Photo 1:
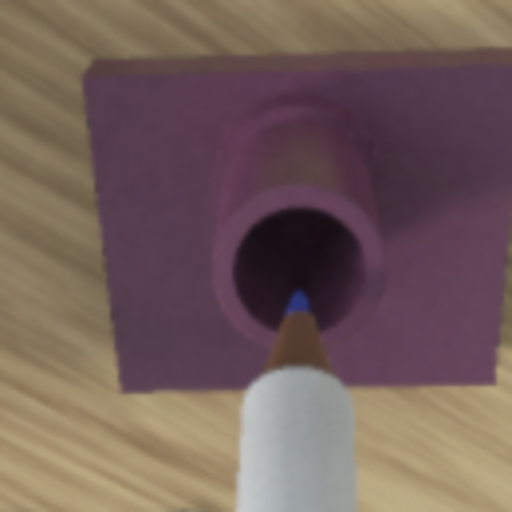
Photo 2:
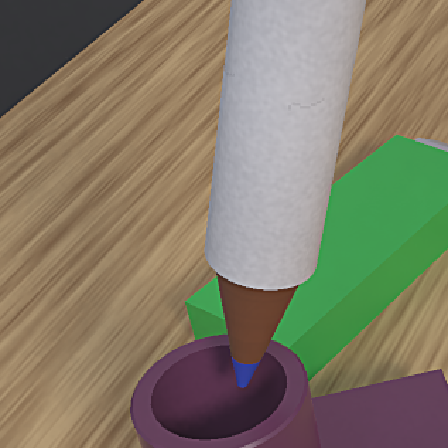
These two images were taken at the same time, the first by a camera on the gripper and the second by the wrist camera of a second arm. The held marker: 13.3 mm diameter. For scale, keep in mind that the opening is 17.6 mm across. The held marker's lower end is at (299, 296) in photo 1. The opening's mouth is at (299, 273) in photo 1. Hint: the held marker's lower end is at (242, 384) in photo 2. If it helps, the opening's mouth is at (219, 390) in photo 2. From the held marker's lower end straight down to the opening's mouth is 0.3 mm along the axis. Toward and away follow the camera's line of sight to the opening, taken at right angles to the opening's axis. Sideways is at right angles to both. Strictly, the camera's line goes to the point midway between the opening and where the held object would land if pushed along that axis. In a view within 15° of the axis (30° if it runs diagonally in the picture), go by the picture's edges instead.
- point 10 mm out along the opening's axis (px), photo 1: (300, 303)
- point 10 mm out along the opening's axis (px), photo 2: (204, 334)
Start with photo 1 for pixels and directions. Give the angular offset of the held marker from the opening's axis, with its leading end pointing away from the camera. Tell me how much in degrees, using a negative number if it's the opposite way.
-16
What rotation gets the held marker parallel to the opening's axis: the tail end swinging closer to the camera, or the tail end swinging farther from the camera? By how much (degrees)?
16 degrees closer
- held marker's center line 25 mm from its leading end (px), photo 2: (265, 231)
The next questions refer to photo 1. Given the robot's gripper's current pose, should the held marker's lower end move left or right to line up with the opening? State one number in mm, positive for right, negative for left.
0
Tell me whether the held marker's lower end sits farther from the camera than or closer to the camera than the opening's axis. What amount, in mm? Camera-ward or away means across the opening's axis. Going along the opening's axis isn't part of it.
3 mm farther
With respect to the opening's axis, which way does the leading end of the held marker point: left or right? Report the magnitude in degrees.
1 degree right
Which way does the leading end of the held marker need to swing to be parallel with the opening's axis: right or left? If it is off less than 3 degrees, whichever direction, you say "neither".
neither
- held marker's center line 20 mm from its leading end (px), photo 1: (298, 401)
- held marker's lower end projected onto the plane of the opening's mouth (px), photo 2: (242, 385)
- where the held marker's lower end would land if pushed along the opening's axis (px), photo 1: (299, 295)
